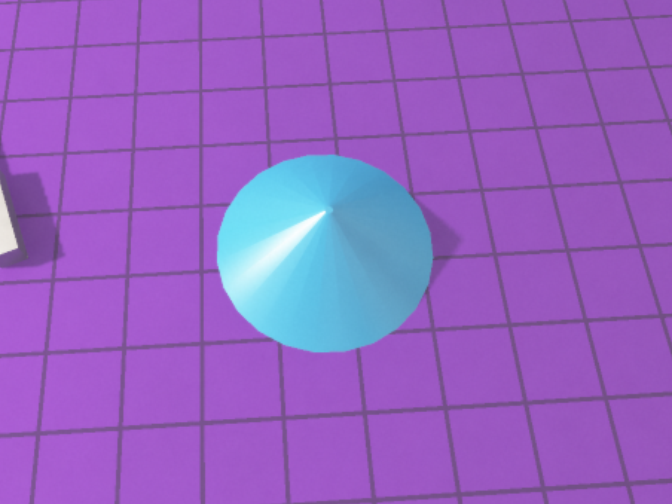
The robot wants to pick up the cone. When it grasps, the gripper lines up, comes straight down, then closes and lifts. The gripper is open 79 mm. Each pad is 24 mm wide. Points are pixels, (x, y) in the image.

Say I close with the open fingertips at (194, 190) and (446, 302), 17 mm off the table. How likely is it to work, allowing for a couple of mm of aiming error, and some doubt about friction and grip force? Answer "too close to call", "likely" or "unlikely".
unlikely
